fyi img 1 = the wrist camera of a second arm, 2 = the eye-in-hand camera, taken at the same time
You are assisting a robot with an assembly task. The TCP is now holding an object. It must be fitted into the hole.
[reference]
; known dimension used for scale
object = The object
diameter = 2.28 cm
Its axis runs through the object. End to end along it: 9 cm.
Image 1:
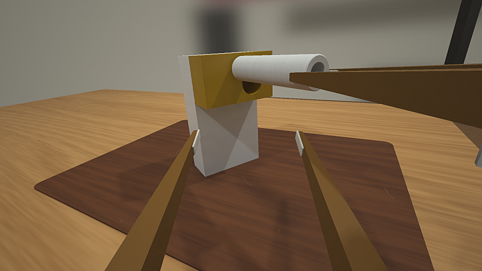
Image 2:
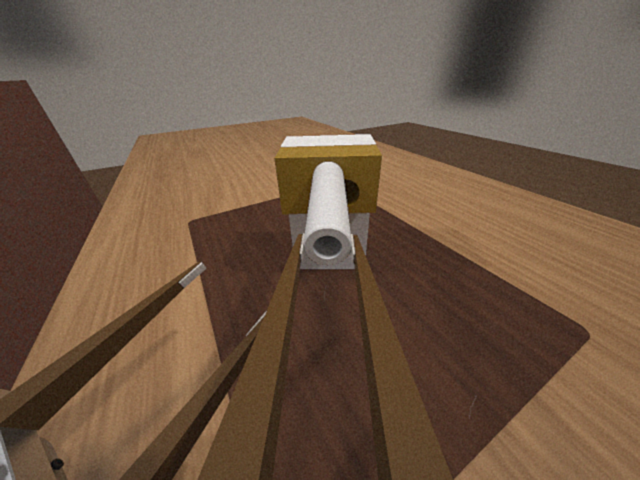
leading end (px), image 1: (242, 68)
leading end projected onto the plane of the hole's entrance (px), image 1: (240, 68)
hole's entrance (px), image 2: (344, 193)
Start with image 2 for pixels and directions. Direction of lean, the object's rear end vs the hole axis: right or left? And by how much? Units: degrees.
0 deg
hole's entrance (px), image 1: (252, 82)
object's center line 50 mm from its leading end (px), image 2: (327, 207)
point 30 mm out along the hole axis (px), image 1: (270, 85)
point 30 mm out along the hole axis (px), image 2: (346, 211)
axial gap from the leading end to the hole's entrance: 0.28 cm
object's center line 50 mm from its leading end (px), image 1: (276, 70)
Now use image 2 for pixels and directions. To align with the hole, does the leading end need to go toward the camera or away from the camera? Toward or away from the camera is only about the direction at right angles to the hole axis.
away
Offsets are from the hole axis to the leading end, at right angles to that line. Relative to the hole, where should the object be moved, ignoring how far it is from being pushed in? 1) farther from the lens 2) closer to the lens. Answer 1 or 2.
1
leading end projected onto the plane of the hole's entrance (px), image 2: (328, 175)
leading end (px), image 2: (328, 176)
